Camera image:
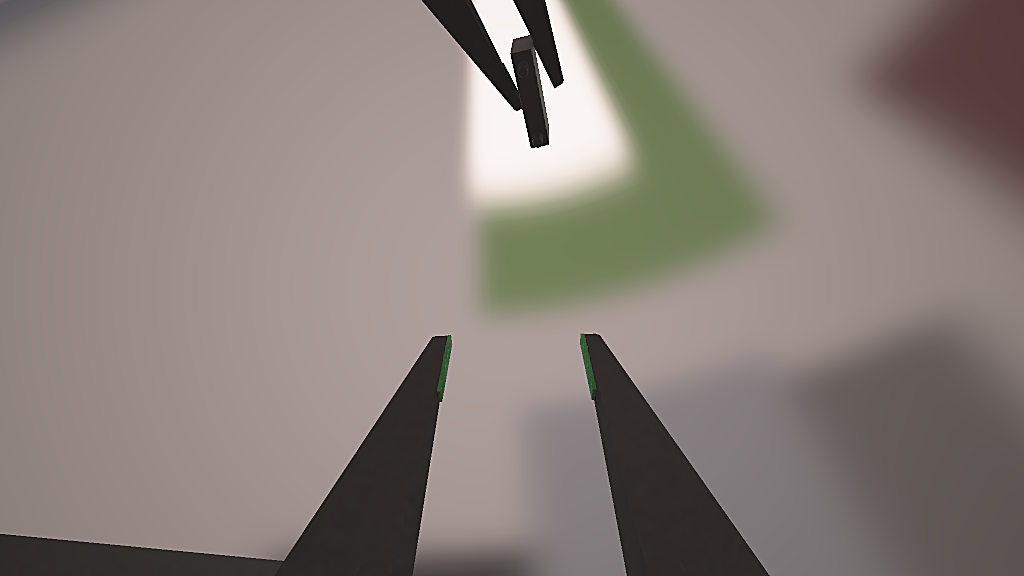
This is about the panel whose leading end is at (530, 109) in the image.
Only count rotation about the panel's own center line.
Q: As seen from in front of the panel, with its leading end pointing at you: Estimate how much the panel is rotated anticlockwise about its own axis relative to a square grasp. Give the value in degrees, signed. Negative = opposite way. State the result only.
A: -19
